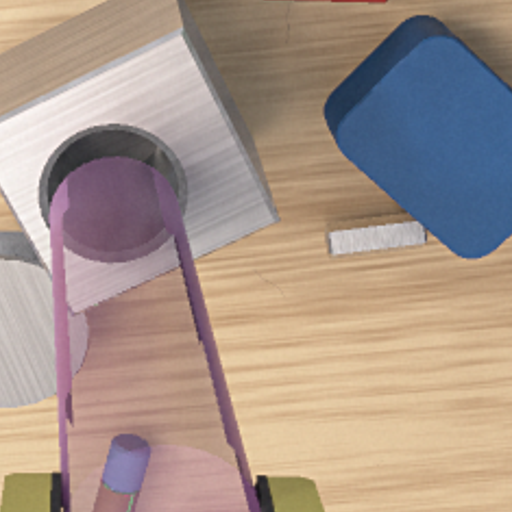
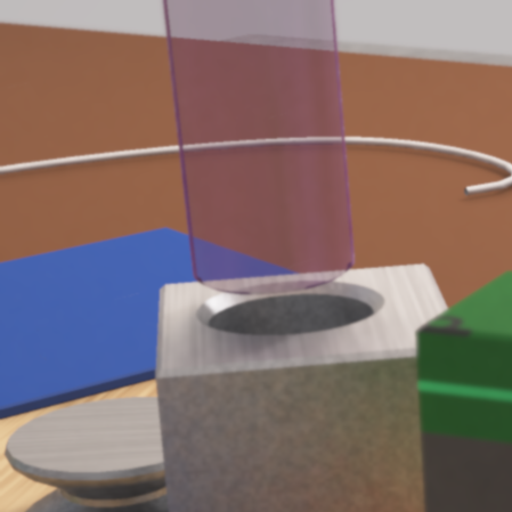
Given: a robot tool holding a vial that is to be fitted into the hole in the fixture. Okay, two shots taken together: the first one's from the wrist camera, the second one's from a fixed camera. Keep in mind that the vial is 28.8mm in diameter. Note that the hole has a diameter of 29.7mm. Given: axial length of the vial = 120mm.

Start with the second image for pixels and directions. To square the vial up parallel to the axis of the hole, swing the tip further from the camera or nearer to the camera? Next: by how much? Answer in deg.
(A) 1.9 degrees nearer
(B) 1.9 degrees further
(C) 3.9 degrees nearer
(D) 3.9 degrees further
A
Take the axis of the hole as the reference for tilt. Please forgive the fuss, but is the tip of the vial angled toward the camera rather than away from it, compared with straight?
No
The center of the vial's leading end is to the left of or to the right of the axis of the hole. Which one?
left
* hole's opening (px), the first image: (113, 194)
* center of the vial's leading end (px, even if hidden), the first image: (114, 216)
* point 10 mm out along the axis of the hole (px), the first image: (113, 211)
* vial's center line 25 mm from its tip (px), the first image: (121, 262)
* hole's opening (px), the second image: (290, 306)
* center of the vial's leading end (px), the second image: (274, 271)
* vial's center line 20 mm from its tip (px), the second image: (264, 162)
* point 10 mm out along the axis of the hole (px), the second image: (286, 252)
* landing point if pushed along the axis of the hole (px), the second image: (277, 306)
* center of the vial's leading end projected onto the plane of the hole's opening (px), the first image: (113, 205)
